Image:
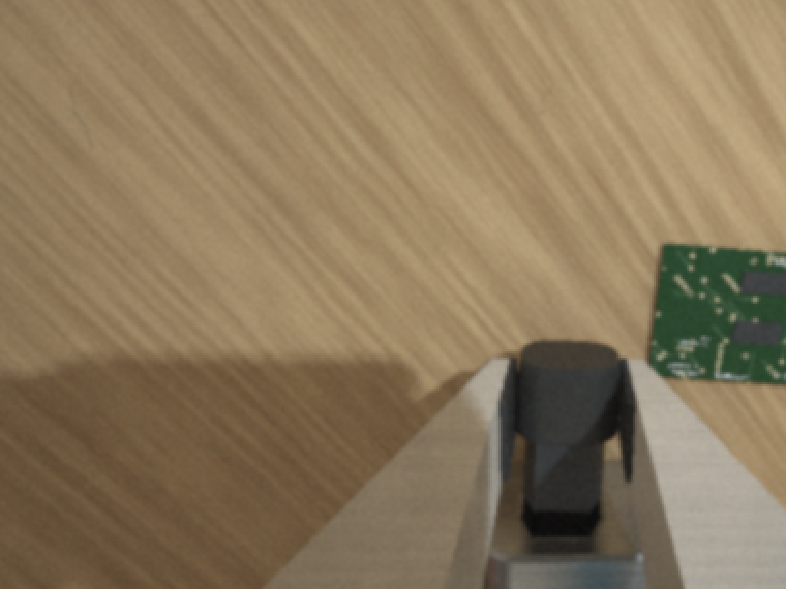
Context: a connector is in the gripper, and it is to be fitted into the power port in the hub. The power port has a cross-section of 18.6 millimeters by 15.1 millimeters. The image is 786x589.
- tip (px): (562, 491)
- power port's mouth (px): (561, 514)
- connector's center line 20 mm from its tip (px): (567, 412)
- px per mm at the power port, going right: 4.3
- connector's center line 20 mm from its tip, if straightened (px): (563, 414)
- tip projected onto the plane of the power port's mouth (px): (561, 514)
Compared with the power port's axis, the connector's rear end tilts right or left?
right
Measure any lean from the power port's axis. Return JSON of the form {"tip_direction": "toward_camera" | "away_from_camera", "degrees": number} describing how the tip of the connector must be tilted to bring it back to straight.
{"tip_direction": "away_from_camera", "degrees": 3}
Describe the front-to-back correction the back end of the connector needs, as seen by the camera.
Leaning toward the camera
